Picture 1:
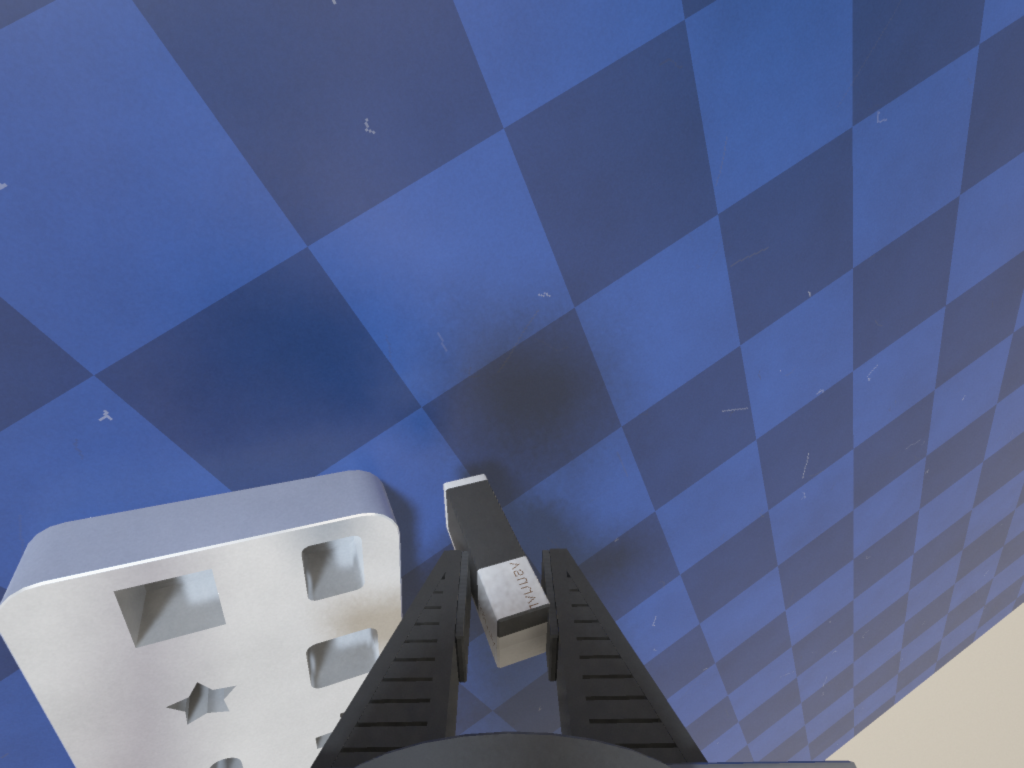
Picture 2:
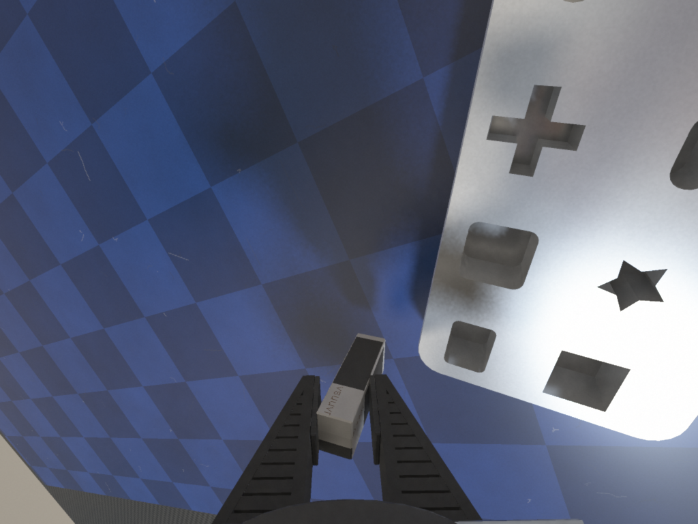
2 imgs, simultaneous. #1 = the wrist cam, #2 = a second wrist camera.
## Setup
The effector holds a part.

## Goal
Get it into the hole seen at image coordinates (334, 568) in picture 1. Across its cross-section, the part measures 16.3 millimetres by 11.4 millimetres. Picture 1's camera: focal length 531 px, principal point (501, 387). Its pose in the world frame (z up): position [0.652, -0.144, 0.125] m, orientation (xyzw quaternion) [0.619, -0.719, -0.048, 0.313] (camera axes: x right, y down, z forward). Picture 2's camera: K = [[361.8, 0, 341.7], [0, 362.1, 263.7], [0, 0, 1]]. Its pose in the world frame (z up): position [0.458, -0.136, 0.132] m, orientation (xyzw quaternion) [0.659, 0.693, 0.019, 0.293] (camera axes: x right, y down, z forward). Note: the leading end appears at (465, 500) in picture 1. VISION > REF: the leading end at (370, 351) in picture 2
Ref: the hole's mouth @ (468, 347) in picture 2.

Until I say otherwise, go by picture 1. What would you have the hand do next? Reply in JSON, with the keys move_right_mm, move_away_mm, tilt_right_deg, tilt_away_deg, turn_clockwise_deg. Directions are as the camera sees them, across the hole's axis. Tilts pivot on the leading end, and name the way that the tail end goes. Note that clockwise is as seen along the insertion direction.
{"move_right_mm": -37.3, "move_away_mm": 6.7, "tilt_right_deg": 3, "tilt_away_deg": -1, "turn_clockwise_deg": 5}
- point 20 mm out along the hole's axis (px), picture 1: (346, 632)
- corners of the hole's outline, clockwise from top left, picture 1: (300, 547), (361, 533), (365, 587), (308, 602)
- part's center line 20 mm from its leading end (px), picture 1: (488, 555)
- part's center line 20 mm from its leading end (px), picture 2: (356, 385)
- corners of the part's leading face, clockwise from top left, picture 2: (358, 333), (384, 338), (382, 369), (357, 364)
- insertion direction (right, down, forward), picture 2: [0.38, -0.41, 0.83]
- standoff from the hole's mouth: 1.7 mm
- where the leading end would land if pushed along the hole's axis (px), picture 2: (372, 349)
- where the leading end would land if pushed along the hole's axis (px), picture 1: (462, 496)
